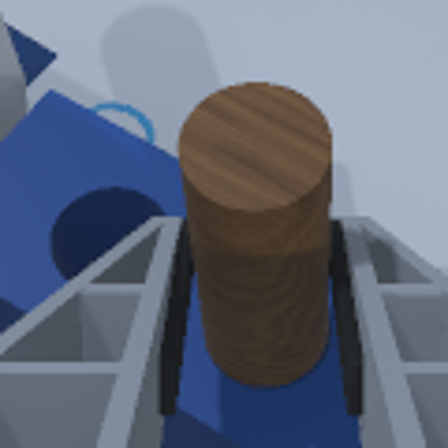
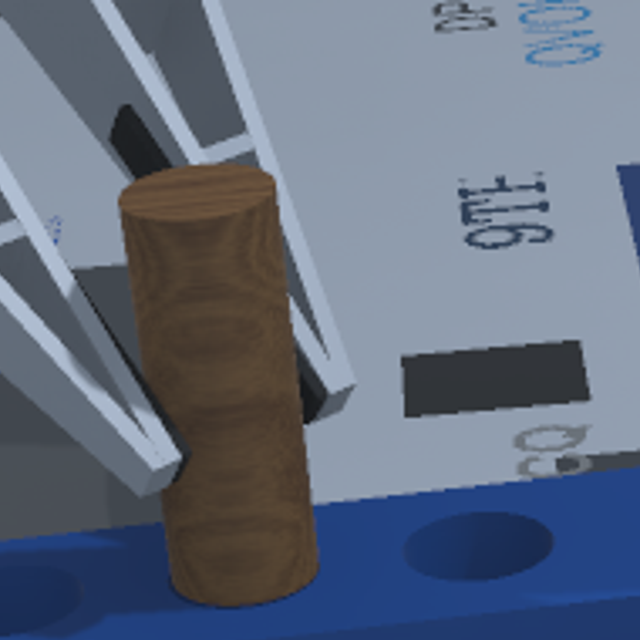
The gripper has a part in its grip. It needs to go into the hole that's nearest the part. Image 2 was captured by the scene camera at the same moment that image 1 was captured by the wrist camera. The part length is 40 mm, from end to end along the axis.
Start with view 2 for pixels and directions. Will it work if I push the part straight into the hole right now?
Yes. It's lined up and straight, so guide it straight in.
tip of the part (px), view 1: (265,329)
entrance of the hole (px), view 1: (267,330)
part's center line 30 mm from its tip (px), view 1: (258,198)
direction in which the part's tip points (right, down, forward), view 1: [0.03, 0.56, 0.83]
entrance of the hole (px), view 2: (243,573)
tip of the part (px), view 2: (245,570)
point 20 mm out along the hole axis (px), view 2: (219,389)
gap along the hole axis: 0.2 mm
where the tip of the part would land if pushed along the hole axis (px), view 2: (245,572)
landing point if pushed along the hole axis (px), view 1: (265,330)
